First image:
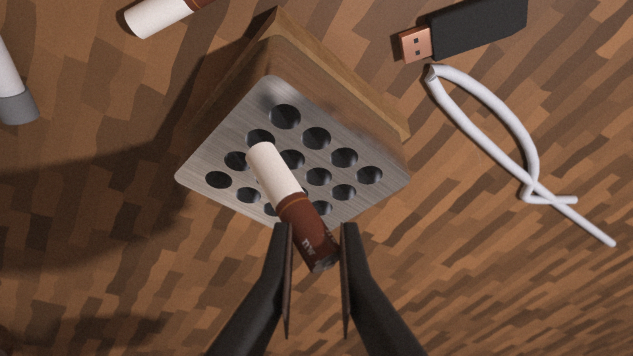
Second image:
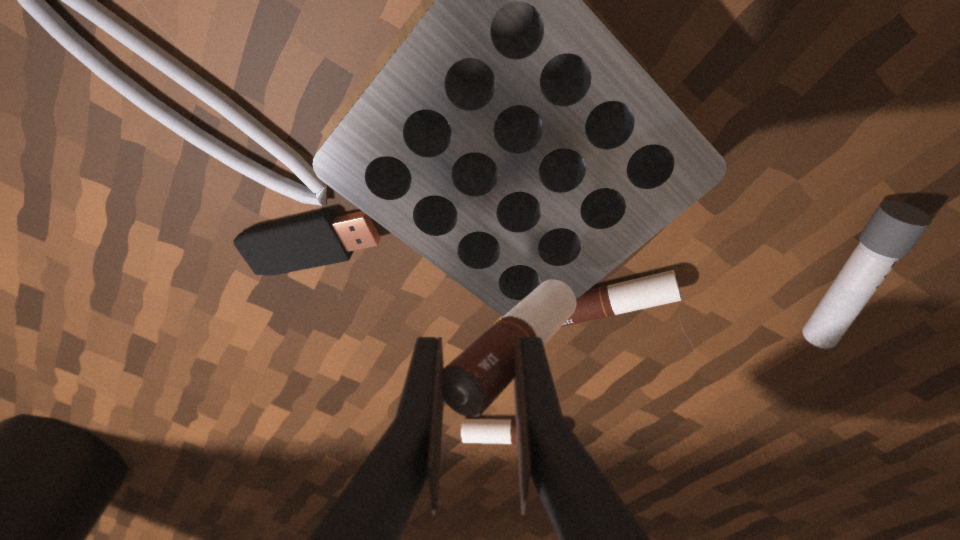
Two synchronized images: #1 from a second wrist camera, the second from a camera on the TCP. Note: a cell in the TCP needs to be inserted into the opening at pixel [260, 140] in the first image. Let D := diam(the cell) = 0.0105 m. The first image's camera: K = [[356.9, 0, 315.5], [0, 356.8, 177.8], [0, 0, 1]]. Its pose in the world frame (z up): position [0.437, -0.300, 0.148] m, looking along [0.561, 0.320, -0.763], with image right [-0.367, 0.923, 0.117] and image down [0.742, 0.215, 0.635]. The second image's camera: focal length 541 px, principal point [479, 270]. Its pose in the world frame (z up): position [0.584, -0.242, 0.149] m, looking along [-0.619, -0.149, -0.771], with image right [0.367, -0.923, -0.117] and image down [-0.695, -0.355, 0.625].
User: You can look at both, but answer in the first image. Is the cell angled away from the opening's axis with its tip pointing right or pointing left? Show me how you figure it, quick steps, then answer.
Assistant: Tip at [259, 152]
30 mm back along its center line: [303, 223]
If it were straight, that would be at [247, 227]
The difference has a component of 54.7 px right
At about 3.53 px/mm, that's 54.7 / 3.53 = 15.5 mm
Its rear end leans asin(15.5 / 30) = 31° that way, so its tip points left
Final answer: Left
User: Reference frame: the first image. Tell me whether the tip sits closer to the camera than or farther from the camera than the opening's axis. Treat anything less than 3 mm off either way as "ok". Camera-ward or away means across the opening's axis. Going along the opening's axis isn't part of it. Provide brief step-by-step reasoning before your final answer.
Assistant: The first image: tip at [259, 152], opening at [260, 140]
The second image: tip at [556, 299], opening at [559, 247]
Let g be the gap along the axis, d the offset away from the first image's camera, and s the offset to the right in the first image
s ≈ 0.4 mm
In the first image it looks 3.9 mm out along the axis: 0.67 g + 0.74 d = 3.9
In the second image it looks 11.9 mm out along the axis: 0.5 g - 0.75 d - 0.43 s = 11.9
Solving: g = 13.6 mm, d = -7.0 mm
Final answer: Closer
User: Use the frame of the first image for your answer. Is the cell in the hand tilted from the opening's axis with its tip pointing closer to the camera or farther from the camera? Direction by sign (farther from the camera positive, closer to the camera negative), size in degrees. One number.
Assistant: -1
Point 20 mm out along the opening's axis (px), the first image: [254, 180]
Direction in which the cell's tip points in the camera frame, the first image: [-0.50, -0.72, 0.48]
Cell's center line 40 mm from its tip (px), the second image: [472, 381]
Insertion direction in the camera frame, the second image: [0.00, -0.52, 0.85]
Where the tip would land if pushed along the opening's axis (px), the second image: [550, 269]
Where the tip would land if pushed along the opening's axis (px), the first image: [263, 126]
